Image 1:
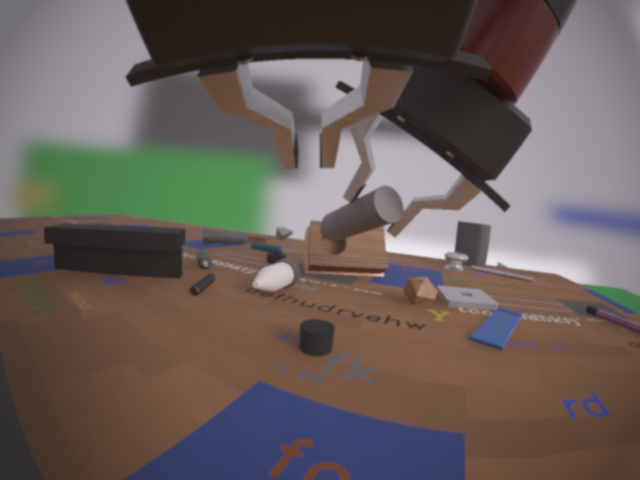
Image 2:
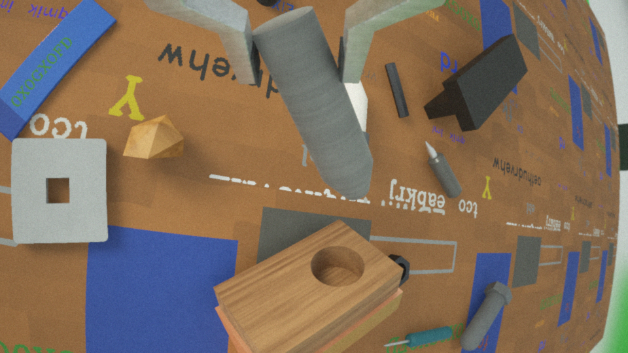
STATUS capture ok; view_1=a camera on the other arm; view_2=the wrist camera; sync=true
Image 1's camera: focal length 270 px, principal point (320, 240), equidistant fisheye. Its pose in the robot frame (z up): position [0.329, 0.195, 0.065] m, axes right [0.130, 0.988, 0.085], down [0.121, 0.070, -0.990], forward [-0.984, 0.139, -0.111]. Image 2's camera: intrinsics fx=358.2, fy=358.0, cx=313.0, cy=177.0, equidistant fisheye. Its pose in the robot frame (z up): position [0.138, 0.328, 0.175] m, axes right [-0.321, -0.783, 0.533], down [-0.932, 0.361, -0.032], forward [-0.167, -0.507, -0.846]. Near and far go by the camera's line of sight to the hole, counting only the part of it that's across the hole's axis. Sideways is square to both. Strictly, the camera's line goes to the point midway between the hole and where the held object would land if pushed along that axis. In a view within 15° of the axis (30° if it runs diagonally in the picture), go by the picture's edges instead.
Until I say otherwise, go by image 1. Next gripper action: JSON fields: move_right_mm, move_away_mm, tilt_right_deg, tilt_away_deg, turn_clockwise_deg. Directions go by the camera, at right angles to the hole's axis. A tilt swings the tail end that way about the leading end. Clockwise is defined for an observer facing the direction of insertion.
{"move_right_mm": 11.3, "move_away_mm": 10.7, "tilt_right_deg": -22, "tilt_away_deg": 5, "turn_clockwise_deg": 0}
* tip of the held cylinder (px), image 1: (325, 230)
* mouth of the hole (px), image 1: (333, 242)
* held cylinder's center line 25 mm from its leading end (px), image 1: (340, 224)
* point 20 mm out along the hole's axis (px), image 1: (338, 233)
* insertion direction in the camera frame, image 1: [-0.16, 0.41, 0.90]
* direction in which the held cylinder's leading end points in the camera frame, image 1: [-0.45, 0.17, 0.88]
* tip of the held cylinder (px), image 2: (356, 190)
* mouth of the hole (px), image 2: (337, 265)
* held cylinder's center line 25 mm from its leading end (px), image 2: (338, 148)
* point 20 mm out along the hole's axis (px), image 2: (339, 237)
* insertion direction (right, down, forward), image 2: [0.00, 0.81, 0.58]
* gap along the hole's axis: 36.5 mm
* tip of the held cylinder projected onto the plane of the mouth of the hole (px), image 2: (351, 245)
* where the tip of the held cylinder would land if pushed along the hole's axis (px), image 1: (319, 246)
